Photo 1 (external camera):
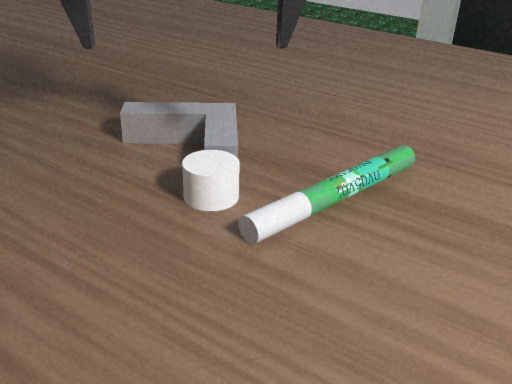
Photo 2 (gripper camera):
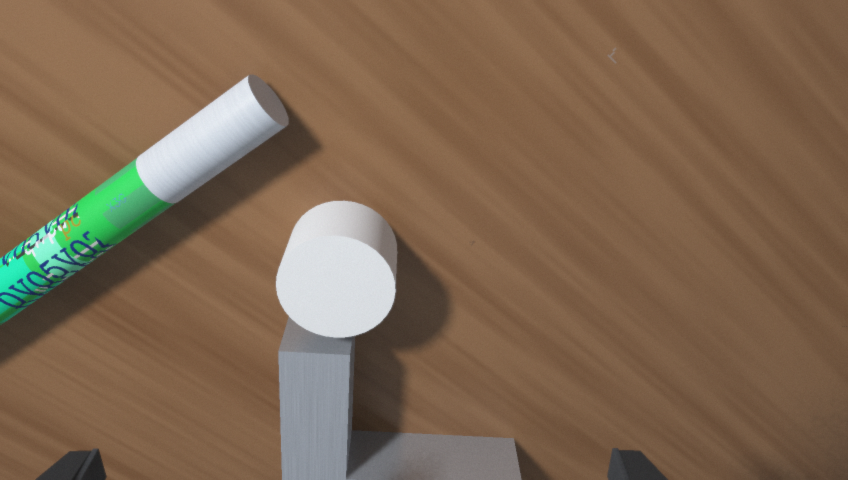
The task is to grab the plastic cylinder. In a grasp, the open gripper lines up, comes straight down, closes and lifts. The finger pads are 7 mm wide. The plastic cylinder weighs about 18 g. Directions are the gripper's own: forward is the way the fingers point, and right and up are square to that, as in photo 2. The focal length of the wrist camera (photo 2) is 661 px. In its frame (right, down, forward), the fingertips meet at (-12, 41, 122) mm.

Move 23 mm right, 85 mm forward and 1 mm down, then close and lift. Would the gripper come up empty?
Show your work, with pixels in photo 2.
Open fingertips: (299, 249) and (609, 250)
Their height above the table: 8 mm
Way in: a finger hits the plastic cylinder at (287, 264).
Answer: Yes.
